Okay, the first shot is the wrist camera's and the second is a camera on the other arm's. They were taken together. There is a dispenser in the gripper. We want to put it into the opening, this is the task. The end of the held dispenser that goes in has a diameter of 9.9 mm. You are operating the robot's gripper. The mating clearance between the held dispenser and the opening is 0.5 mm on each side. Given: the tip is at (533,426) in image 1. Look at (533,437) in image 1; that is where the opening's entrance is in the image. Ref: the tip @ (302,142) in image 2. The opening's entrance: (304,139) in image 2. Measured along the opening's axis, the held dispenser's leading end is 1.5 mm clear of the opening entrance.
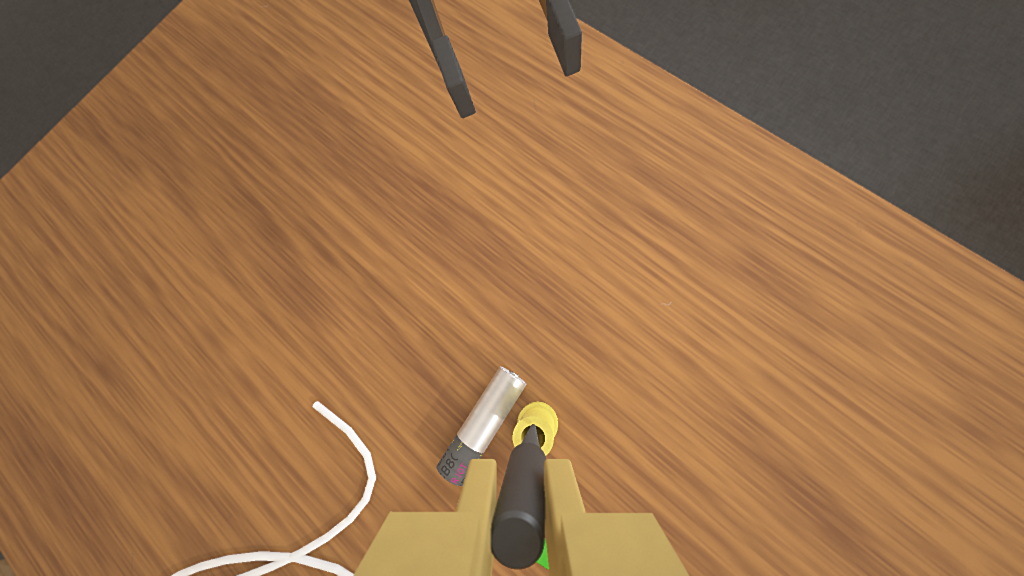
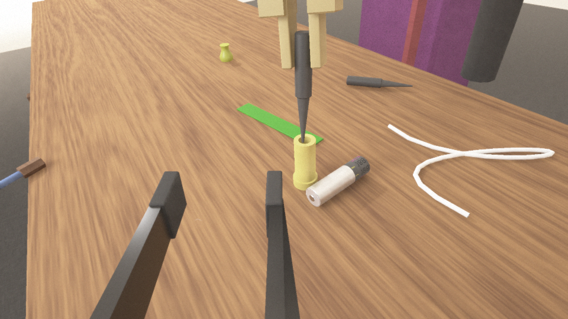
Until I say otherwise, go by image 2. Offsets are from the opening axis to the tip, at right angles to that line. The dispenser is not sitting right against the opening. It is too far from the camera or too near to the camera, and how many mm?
Too near to the camera, by 5 mm.
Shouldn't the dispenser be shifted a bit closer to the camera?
No
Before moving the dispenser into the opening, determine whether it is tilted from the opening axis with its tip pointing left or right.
left
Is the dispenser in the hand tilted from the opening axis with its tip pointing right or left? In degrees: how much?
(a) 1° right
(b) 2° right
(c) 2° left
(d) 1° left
c
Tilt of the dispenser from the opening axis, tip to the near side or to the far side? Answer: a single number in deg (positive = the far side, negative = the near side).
-8
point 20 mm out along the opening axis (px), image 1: (530,447)
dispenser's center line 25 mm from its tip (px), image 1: (530,445)
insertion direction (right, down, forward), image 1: [0.11, 0.20, 0.97]
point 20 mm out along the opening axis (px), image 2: (304,119)
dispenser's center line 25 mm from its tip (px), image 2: (303,114)
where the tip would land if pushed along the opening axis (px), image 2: (302,143)
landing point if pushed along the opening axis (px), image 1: (533,425)
